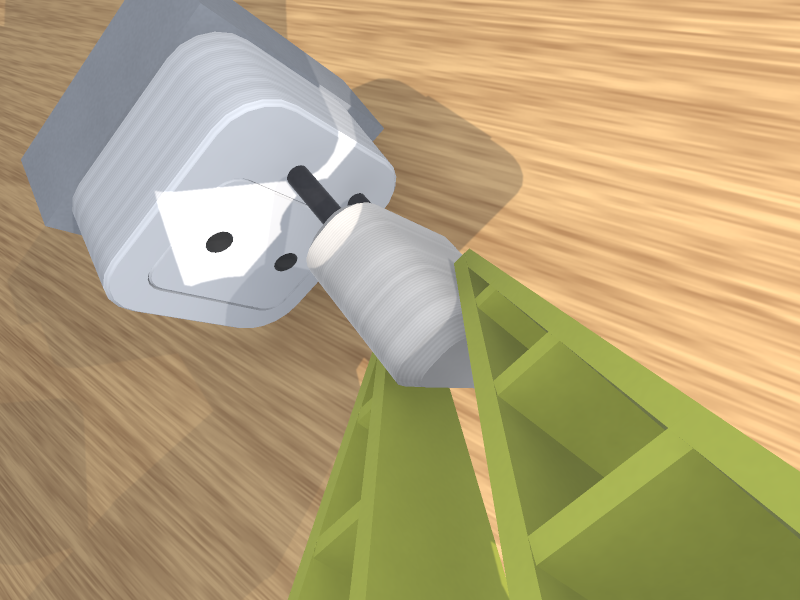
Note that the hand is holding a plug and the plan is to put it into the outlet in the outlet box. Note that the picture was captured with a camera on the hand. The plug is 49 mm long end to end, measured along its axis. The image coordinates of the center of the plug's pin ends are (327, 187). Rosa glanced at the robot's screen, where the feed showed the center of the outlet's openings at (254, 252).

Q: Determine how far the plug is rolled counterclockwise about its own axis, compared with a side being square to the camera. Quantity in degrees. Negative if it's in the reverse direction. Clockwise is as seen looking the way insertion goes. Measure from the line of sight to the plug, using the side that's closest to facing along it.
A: 16
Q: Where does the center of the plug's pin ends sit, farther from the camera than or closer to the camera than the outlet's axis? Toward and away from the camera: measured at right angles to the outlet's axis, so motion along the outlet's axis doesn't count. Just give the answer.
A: closer
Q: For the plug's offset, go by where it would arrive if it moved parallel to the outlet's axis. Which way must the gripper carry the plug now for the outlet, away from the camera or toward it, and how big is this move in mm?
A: Away from the camera, 8.2 mm.
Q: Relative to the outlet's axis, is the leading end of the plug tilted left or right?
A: left
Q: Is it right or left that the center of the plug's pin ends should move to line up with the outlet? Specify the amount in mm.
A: left, 19.6 mm
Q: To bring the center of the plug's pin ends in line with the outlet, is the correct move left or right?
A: left
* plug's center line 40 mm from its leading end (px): (450, 328)
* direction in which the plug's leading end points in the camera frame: [-0.57, -0.68, 0.46]
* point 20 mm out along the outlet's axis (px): (296, 323)
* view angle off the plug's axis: 51°
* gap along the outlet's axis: 2.5 mm
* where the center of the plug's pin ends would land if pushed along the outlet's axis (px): (321, 179)
